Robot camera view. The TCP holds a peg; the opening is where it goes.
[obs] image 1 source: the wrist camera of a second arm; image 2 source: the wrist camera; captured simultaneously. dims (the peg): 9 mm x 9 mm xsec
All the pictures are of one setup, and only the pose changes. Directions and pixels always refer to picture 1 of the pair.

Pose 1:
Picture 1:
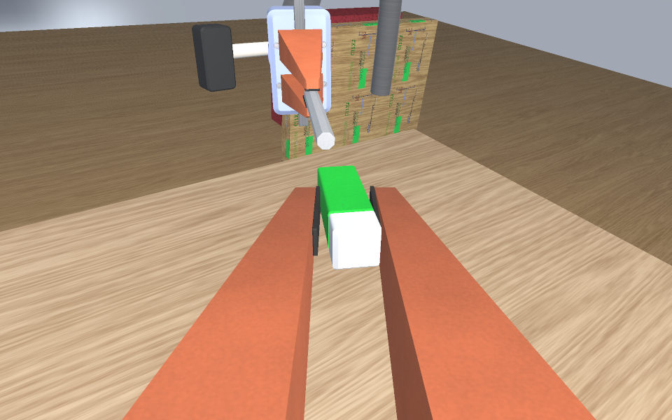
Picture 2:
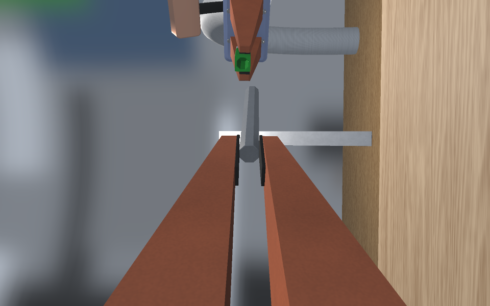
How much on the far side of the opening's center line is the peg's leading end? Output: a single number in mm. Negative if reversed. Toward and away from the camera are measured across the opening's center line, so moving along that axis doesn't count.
8.5
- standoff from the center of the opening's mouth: 65.1 mm

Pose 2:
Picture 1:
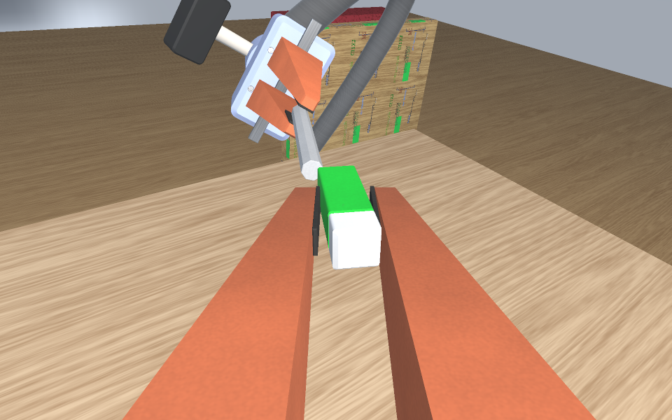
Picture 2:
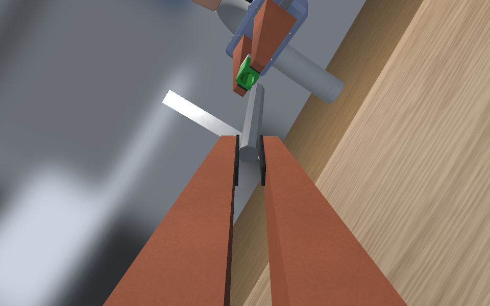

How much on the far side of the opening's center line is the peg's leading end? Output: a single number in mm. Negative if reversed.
5.4

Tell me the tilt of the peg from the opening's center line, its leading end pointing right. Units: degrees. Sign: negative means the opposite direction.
0
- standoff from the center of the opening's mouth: 28.3 mm

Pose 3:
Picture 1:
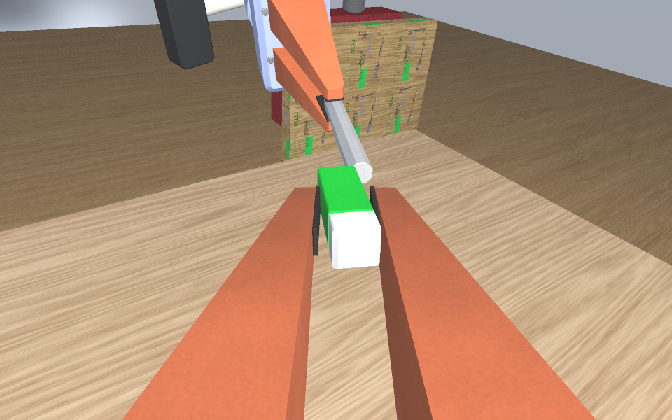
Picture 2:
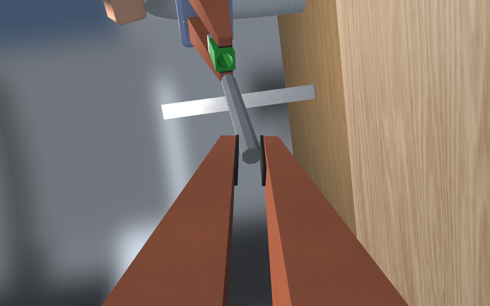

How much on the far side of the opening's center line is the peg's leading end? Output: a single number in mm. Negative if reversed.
3.7

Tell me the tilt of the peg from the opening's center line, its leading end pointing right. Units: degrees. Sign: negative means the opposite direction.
-1
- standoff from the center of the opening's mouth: 7.5 mm
